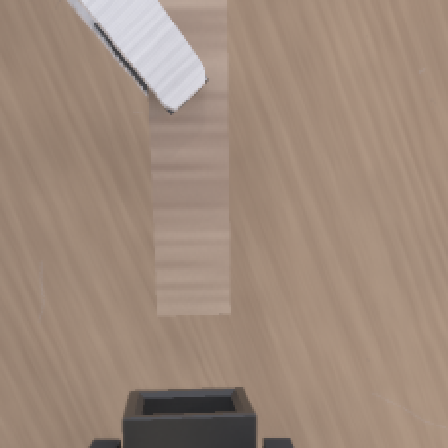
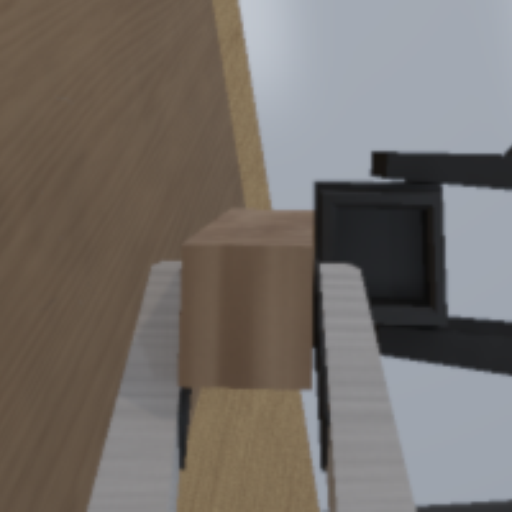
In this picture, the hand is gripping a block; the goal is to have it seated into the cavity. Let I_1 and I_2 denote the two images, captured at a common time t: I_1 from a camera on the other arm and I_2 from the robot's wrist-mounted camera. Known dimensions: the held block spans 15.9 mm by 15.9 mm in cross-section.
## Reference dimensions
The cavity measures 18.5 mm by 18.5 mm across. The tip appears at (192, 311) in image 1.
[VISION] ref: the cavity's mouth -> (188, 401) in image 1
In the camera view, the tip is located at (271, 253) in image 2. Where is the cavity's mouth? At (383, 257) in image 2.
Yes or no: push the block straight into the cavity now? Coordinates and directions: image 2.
No. Shift the block 22.0 mm right and 2.2 mm down in the image. Then guide it straight in.
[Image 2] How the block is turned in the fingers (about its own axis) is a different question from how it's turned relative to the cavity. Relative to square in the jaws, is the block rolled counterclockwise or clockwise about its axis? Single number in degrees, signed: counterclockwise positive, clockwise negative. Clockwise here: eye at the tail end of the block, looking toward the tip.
0.2
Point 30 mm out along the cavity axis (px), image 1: (183, 247)
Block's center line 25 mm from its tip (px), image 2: (264, 270)
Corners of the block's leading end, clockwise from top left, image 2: (230, 208), (313, 210), (313, 299), (228, 298)
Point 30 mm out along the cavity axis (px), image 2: (395, 277)
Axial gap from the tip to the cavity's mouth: 15.8 mm
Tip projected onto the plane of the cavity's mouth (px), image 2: (275, 245)
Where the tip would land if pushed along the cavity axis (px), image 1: (194, 380)
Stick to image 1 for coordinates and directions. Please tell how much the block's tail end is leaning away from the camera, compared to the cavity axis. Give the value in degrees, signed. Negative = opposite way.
0.0
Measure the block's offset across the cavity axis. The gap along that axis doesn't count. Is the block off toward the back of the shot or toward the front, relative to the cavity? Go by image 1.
Toward the back
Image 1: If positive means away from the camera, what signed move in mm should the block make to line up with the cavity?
-22.0 mm
